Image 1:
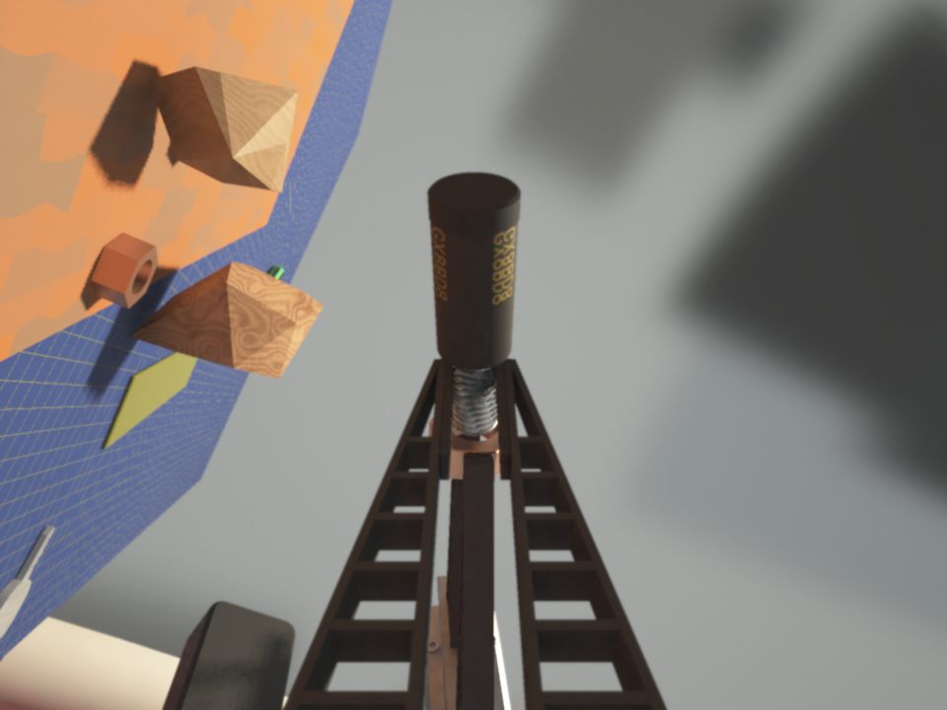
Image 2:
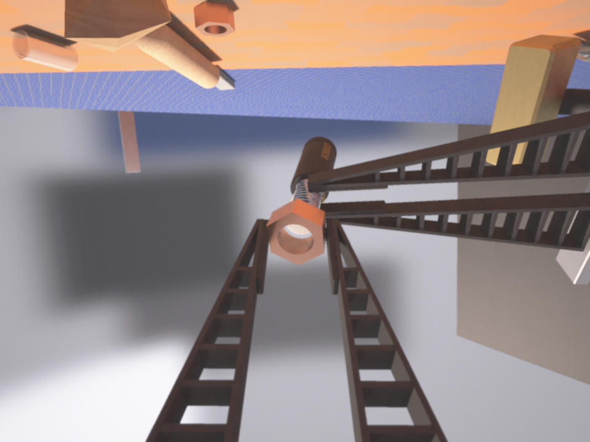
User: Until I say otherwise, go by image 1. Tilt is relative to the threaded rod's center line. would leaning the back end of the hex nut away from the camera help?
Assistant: yes

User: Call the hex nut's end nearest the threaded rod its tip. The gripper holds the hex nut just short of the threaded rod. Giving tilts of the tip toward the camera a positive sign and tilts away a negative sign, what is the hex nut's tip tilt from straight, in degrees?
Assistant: -2°

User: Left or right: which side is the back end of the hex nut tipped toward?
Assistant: Left

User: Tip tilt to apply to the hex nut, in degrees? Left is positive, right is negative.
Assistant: +5°

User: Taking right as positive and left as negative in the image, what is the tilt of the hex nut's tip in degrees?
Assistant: 5°
